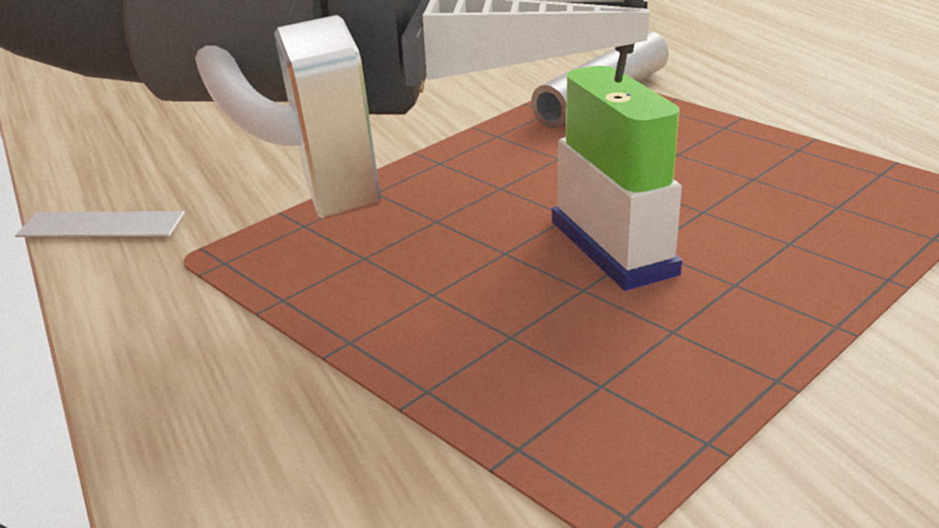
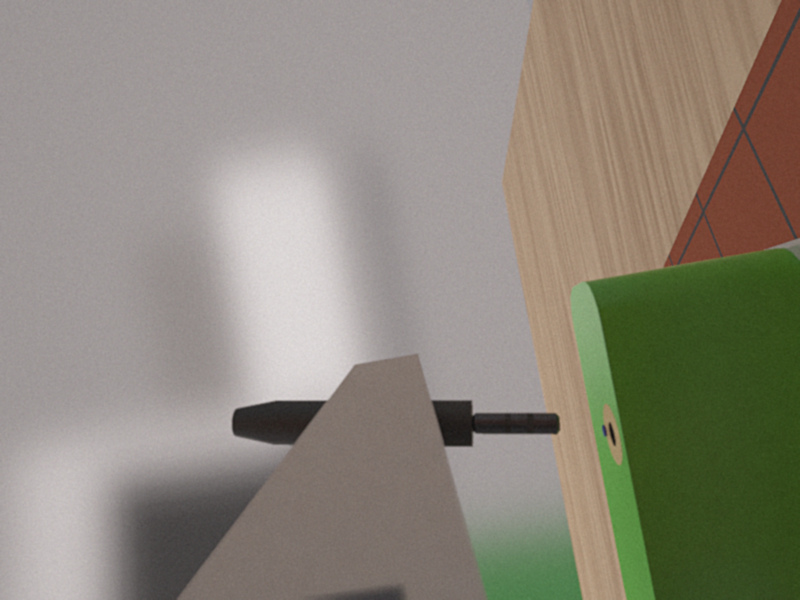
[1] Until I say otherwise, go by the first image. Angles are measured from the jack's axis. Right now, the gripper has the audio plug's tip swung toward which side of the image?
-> Left
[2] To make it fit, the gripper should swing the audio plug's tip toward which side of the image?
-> Right
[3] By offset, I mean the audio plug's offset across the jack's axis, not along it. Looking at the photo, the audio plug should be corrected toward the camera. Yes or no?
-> No
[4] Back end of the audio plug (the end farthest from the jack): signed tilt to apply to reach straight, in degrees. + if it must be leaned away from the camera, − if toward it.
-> 6°
